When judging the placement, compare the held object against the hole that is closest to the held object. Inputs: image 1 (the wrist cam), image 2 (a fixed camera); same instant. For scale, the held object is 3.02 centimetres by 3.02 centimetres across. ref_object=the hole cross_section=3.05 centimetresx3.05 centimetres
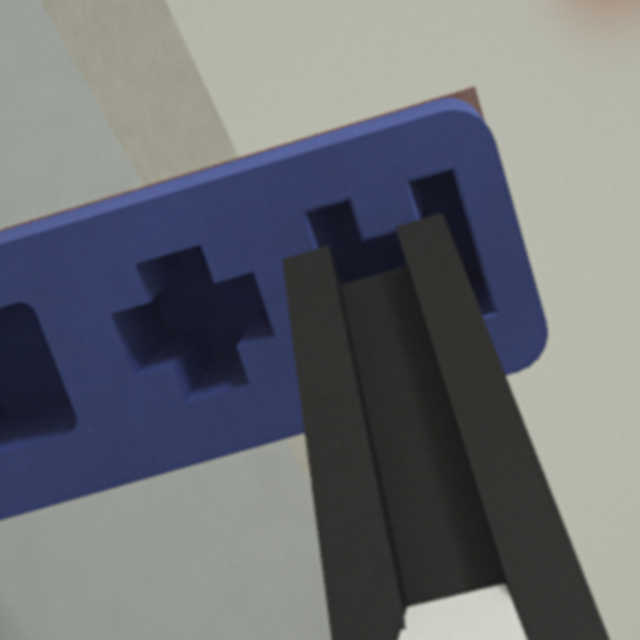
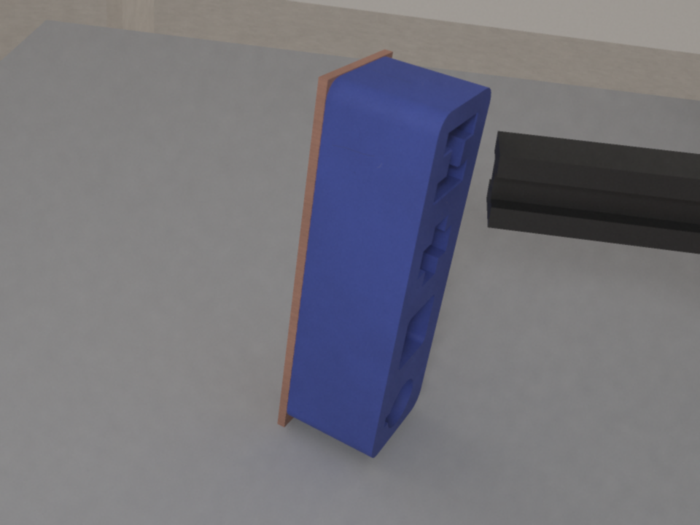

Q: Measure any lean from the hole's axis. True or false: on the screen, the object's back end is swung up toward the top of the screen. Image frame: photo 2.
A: True
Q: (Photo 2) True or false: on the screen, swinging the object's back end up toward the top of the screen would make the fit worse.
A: True
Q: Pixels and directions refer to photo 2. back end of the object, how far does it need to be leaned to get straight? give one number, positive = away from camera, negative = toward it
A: -18°
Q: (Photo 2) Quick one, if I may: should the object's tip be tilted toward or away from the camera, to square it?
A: Away
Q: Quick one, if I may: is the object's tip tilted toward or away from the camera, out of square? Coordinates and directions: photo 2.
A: Toward
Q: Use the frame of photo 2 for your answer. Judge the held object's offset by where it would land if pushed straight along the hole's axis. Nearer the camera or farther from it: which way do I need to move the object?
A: Nearer the camera.
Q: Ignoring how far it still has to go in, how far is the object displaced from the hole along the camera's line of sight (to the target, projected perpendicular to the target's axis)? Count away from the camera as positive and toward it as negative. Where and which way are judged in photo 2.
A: +4.8 mm
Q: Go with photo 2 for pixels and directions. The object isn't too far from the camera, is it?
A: Yes, it is.
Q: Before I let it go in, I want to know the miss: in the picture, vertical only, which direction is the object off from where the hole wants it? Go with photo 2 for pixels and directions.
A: Down
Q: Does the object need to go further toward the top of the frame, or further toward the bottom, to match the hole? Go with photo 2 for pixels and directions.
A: Further toward the top
